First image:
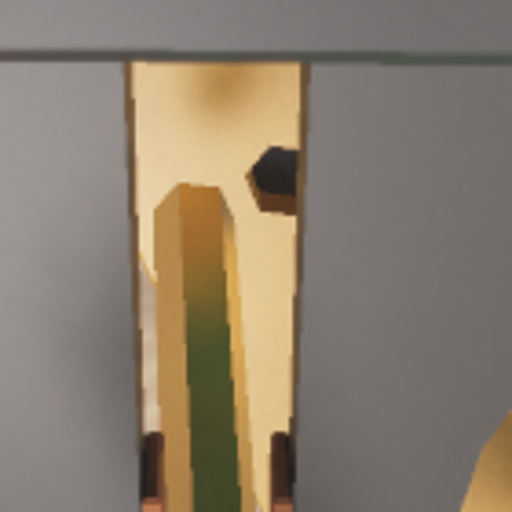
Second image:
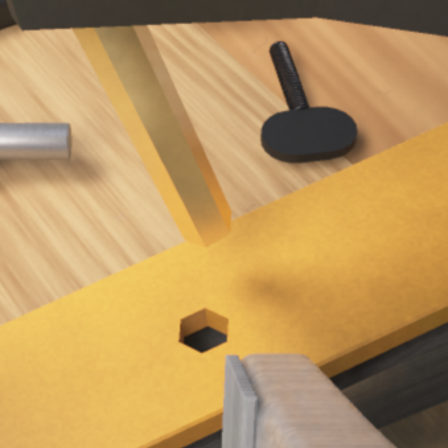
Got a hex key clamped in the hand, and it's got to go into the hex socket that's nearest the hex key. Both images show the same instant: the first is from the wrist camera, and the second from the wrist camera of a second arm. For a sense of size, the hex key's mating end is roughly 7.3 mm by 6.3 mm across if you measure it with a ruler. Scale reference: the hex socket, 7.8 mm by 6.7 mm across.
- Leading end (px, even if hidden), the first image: [193, 211]
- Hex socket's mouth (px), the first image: [284, 181]
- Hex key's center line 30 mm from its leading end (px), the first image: [205, 447]
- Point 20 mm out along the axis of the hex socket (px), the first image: [288, 280]
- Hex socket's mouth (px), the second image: [203, 330]
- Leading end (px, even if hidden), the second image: [208, 227]
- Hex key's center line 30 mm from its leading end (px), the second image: [133, 75]
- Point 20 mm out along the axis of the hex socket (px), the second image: [188, 238]
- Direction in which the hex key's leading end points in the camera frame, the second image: [0.37, 0.49, 0.79]
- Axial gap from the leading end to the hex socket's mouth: 11.9 mm
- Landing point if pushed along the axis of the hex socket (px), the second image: [216, 281]
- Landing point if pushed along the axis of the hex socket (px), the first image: [197, 156]

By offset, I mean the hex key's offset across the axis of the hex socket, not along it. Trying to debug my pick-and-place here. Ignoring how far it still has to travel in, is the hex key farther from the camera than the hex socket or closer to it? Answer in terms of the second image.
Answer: Farther

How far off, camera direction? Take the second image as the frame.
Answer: 8.2 mm too far from the camera.

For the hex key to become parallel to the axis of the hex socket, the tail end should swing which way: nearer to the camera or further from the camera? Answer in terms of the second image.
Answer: Further

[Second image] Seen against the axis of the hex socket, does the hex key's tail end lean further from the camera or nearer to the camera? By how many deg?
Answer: Nearer, 2.7°

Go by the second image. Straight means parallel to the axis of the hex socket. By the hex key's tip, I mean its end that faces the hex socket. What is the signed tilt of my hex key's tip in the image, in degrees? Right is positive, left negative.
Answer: 11.4°

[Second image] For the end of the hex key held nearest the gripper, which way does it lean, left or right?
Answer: left

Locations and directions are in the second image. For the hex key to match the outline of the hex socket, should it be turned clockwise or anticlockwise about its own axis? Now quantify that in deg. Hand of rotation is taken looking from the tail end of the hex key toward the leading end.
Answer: Anticlockwise, 1.6°
